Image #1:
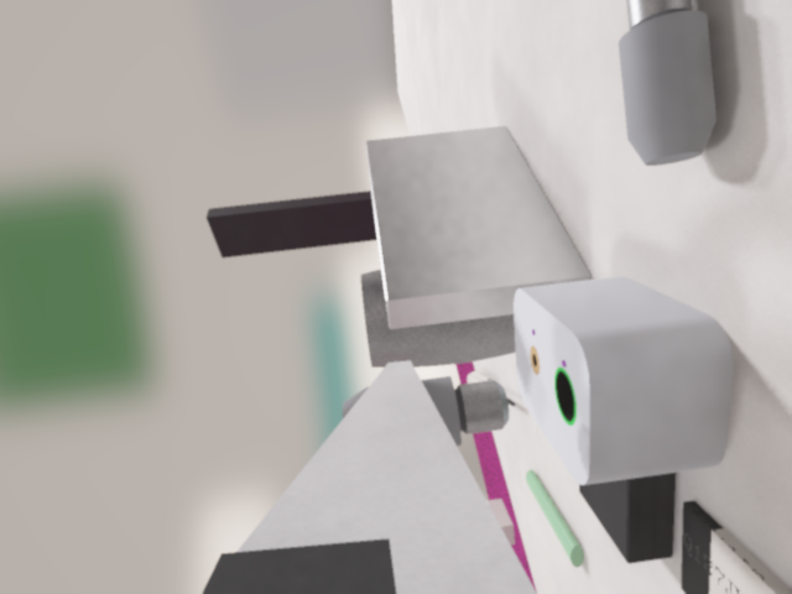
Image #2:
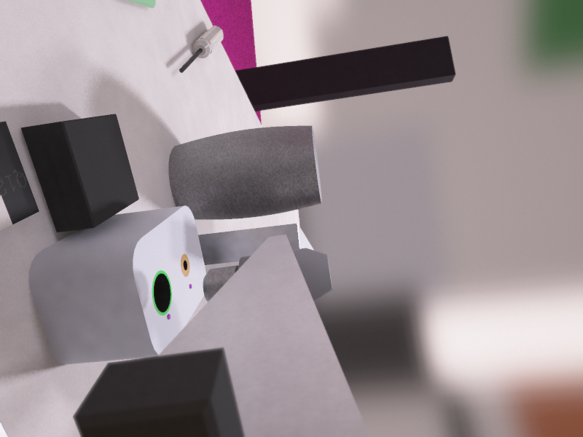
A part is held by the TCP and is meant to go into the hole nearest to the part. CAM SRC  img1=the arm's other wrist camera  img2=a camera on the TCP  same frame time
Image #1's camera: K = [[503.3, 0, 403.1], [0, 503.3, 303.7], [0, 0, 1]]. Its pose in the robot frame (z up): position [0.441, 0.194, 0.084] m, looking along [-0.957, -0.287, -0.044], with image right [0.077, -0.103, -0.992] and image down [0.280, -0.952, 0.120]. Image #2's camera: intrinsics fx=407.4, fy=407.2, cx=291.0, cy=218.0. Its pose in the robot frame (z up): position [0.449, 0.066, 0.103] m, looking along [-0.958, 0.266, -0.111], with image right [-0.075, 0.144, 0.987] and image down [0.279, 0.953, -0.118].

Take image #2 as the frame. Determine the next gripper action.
It's lined up and straight, so push it straight in.
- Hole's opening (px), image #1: [565, 396]
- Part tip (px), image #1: [505, 403]
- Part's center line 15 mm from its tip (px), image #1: [451, 410]
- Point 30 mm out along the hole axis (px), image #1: [458, 409]
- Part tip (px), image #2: [207, 288]
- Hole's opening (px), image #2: [162, 292]
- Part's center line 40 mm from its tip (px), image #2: [317, 273]
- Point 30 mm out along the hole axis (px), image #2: [242, 284]
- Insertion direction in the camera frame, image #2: [-0.99, 0.12, 0.11]
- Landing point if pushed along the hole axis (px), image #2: [162, 293]
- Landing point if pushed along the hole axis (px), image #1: [565, 395]
